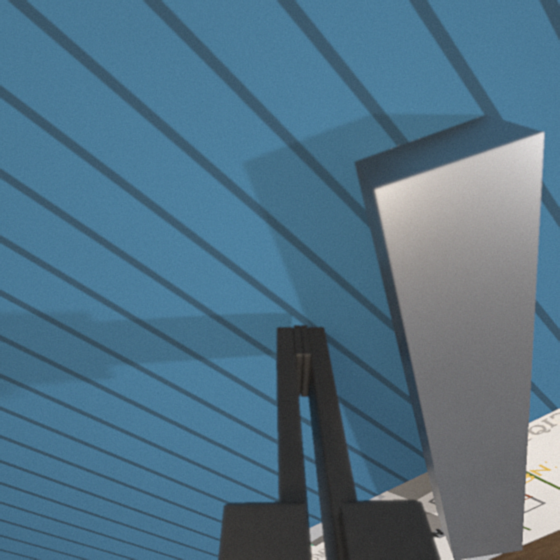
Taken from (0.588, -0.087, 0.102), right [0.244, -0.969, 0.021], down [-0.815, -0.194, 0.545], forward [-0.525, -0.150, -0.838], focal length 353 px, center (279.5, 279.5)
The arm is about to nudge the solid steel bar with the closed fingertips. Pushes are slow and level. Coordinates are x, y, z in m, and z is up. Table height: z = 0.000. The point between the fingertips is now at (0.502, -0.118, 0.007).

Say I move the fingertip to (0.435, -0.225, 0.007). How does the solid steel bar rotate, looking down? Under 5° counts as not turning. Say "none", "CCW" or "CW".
CCW

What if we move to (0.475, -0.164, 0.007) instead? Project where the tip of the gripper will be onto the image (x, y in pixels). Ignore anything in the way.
(388, 409)

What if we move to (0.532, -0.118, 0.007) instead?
(324, 279)

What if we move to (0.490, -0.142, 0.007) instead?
(350, 379)
